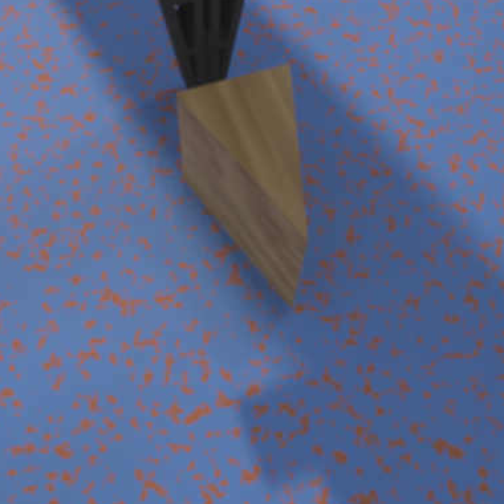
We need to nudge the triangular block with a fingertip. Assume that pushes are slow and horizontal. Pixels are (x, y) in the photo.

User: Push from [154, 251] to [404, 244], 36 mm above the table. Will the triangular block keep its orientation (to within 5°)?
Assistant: No.

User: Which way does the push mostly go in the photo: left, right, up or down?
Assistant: right
